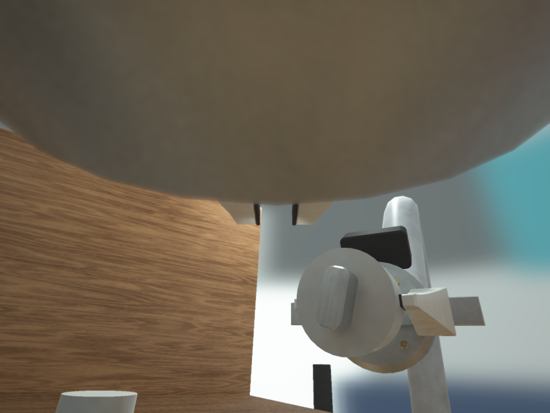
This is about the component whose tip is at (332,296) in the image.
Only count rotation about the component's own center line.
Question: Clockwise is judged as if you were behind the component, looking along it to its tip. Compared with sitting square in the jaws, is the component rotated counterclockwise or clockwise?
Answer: counterclockwise
